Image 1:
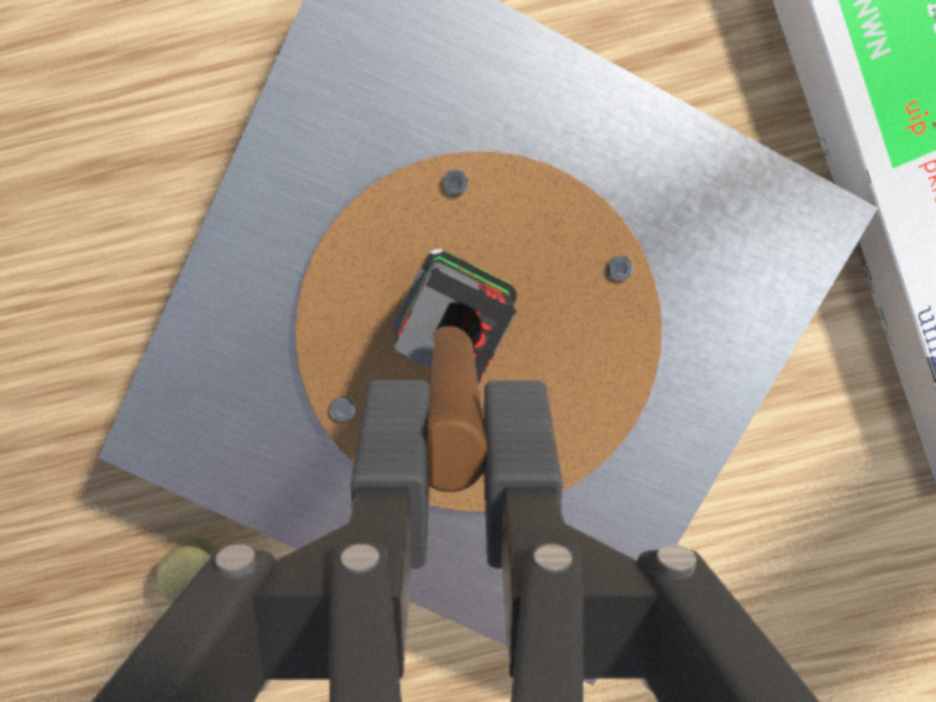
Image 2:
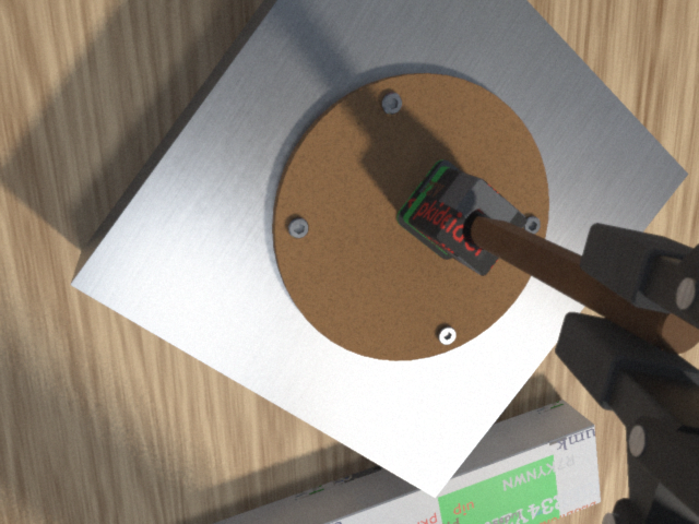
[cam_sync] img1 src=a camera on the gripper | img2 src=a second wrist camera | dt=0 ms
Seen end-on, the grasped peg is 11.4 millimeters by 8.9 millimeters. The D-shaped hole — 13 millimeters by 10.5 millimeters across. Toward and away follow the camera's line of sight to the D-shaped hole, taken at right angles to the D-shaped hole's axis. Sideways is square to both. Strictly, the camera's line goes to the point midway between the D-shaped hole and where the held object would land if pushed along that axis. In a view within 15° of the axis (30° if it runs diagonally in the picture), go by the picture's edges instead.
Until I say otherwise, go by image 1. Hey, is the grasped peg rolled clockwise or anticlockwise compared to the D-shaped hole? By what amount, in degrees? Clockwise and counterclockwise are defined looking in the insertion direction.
anticlockwise, 26.8°

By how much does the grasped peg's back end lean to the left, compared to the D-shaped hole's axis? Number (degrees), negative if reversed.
-0.5

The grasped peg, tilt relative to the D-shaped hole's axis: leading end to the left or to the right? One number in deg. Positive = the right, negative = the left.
-0.5

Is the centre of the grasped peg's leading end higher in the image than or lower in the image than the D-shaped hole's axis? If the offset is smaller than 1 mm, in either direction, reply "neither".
lower

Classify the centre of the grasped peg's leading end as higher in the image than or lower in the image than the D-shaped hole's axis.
lower
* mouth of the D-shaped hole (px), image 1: (454,329)
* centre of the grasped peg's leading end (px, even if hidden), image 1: (448,350)
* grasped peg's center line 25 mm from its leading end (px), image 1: (448,374)
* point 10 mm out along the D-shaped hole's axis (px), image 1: (454,336)
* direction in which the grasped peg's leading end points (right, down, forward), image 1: [-0.02, -0.22, 0.98]
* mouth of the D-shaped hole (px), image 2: (482,228)
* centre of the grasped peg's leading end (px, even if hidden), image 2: (488,229)
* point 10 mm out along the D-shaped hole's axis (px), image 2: (498,236)
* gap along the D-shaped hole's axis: 9.0 mm
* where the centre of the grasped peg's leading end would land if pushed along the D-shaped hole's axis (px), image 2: (474,222)
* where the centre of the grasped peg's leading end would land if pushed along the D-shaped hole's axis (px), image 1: (448,342)

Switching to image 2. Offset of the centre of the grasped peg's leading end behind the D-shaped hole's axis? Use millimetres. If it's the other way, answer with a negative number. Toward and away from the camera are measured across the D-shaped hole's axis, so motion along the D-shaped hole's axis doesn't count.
-3.6
